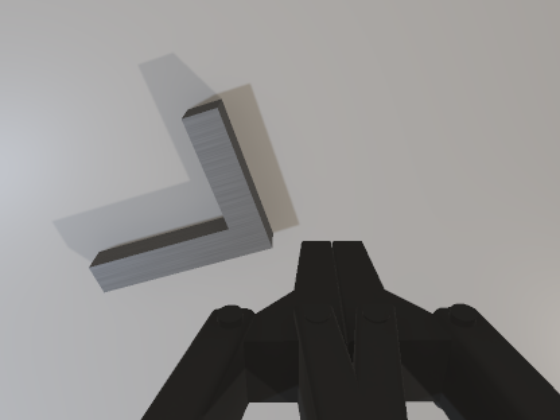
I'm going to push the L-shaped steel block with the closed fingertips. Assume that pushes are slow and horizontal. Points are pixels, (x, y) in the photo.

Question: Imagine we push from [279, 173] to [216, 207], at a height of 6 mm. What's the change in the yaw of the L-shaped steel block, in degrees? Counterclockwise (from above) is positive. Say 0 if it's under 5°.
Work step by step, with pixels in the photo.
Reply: In the photo, it goes mostly left.
The center of mass is at [197, 219].
The push's line passes through the center of mass.
Pushing left, through the center of mass, slides it with almost no turn.
Answer: 0
